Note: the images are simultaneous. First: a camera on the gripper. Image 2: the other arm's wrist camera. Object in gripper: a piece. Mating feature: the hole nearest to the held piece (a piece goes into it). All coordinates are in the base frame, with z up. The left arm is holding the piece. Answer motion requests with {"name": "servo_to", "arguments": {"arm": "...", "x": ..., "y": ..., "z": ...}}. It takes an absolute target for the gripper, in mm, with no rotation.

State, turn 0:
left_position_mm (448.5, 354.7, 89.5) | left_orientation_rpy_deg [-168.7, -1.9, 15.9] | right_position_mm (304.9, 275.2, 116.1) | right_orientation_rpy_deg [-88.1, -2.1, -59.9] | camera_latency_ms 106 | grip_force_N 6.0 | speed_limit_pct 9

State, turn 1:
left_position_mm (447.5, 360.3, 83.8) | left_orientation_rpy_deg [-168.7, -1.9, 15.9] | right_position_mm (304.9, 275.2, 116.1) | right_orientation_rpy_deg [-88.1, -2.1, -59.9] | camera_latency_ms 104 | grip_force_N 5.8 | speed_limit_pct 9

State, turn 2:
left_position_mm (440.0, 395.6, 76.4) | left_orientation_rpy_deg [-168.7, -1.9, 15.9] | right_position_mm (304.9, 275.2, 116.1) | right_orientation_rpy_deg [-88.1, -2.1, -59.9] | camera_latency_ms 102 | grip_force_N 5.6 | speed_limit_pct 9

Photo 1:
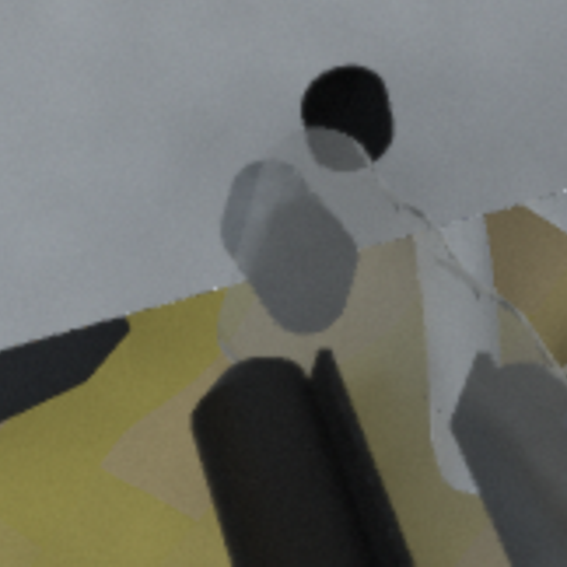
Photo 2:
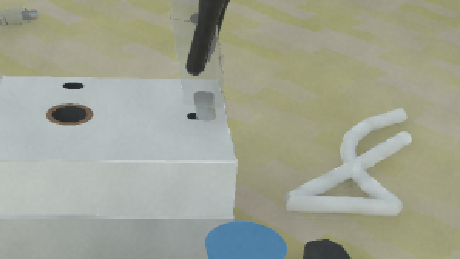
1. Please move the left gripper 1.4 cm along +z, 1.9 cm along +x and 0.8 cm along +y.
{"name": "servo_to", "arguments": {"arm": "left", "x": 459.0, "y": 403.6, "z": 90.4}}
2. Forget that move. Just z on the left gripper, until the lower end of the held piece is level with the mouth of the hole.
{"name": "servo_to", "arguments": {"arm": "left", "x": 440.0, "y": 395.6, "z": 73.2}}
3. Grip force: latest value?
5.6 N
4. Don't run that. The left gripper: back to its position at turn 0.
{"name": "servo_to", "arguments": {"arm": "left", "x": 448.5, "y": 354.7, "z": 89.5}}
